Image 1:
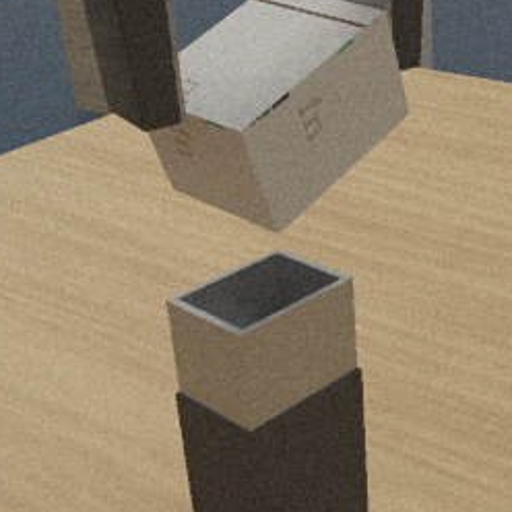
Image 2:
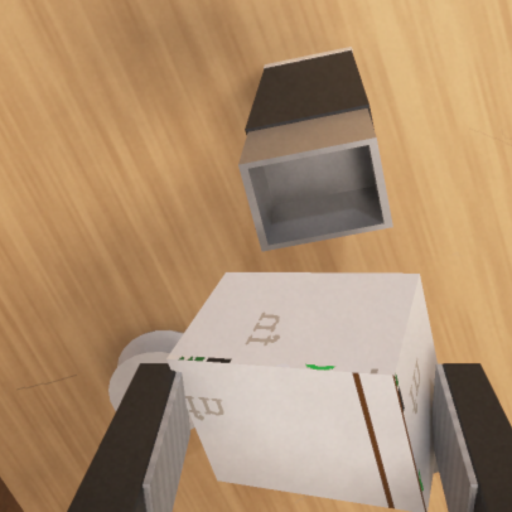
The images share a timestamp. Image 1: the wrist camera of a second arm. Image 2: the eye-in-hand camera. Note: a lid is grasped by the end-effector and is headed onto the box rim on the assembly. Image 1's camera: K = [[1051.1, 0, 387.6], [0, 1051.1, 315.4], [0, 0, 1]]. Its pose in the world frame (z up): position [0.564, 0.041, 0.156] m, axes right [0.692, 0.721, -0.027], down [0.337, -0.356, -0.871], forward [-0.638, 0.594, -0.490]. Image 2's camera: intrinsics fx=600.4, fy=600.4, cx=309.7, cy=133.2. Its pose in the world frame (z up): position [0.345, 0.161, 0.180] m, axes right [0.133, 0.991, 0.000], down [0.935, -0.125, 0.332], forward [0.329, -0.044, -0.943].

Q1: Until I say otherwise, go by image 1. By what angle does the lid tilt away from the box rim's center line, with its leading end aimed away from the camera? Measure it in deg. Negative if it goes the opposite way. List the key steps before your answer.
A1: If it were straight, the lid would be seen about 70° from end-on
It's seen about 55° from end-on
Its tail end leans 70 - 55 = 15° toward the camera, so its leading end points away from the camera
=> 15
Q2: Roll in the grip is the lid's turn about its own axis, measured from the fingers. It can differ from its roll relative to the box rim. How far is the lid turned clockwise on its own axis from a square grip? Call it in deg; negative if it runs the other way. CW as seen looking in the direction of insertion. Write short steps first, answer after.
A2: Across its leading end, its midline runs from (224, 212) to (354, 97)
Square in the fingers, that would run from (210, 203) to (369, 104)
So it's rolled about 14° counterclockwise
=> -14
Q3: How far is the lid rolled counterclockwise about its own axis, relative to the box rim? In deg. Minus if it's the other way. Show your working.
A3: Across its leading end, its midline runs from (224, 212) to (354, 97)
Matched to the box rim, that would run from (223, 211) to (355, 98)
So it's rolled about 1° counterclockwise
=> 1
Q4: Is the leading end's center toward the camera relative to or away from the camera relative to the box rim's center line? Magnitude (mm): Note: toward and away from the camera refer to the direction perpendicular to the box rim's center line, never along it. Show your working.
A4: Image 1: leading end at (292, 152), box rim at (260, 288)
Image 2: leading end at (334, 332), box rim at (317, 196)
Let g be the gap along the axis, d the offset away from image 1's camera, and s the offset to the right in image 1
s ≈ 8.4 mm
In image 1 it looks 24.6 mm out along the axis: 0.89 g + 0.46 d - 0.01 s = 24.6
In image 2 it looks 25.2 mm out along the axis: 0.43 g - 0.78 d + 0.46 s = 25.2
Solving: g = 32.6 mm, d = -9.4 mm
=> toward, 9.4 mm
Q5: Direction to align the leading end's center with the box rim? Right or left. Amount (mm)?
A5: left, 8.4 mm
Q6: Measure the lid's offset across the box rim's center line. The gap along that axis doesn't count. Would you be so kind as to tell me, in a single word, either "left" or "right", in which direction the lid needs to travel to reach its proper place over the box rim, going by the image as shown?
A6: left
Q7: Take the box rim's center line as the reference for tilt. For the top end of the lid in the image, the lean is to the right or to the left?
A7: left
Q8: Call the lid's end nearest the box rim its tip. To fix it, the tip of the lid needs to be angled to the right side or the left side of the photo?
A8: It needs to be angled to the left side.
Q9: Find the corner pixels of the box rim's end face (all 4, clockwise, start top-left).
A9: (165, 300), (279, 247), (353, 277), (239, 336)
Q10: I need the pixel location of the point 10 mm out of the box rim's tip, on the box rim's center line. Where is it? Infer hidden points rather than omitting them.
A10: (256, 245)
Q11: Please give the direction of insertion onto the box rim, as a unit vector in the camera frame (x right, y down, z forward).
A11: [0.03, 0.87, 0.49]
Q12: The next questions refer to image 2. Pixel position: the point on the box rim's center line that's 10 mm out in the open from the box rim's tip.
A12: (317, 216)
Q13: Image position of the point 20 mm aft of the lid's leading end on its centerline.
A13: (299, 423)
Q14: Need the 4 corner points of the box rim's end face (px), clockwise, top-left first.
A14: (238, 164), (376, 137), (393, 227), (261, 251)
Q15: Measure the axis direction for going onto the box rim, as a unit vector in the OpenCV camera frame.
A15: [0.00, -0.33, 0.94]
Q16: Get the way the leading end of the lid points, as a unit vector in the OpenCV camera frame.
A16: [0.31, -0.43, 0.85]
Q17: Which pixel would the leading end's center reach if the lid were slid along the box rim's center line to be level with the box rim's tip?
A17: (328, 243)
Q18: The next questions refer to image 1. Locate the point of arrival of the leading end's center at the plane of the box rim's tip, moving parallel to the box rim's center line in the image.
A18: (303, 306)
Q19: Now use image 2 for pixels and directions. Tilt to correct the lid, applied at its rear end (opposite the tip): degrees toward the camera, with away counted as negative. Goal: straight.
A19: 6°
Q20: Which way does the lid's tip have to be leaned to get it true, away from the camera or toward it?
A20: Away
